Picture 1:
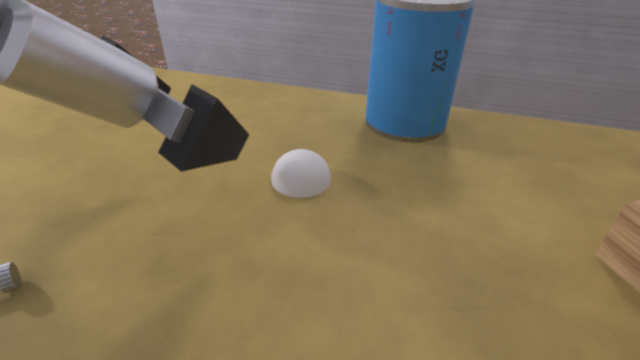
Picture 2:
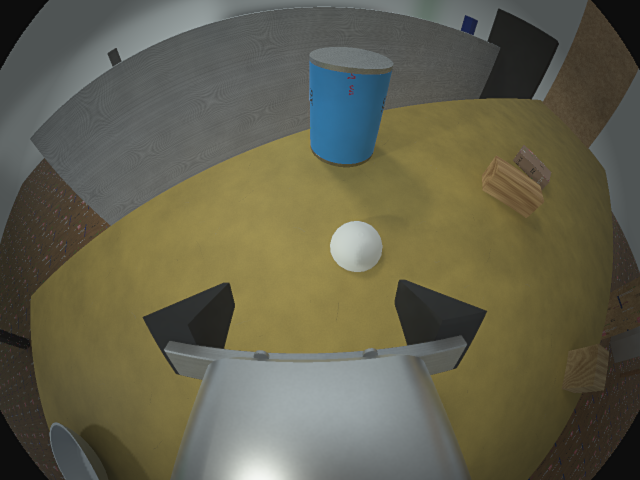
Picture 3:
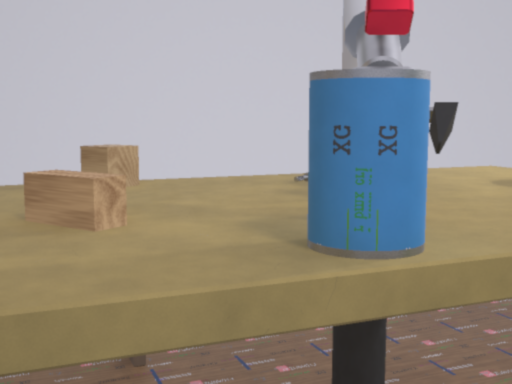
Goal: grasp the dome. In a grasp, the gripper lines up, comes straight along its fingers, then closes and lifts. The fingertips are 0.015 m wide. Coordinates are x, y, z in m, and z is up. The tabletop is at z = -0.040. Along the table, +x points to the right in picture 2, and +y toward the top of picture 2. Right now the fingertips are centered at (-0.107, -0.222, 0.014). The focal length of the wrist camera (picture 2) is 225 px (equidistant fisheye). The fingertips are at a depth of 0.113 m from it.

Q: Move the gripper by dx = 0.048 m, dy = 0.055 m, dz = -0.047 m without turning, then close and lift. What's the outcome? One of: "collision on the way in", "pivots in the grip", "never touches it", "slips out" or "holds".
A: holds
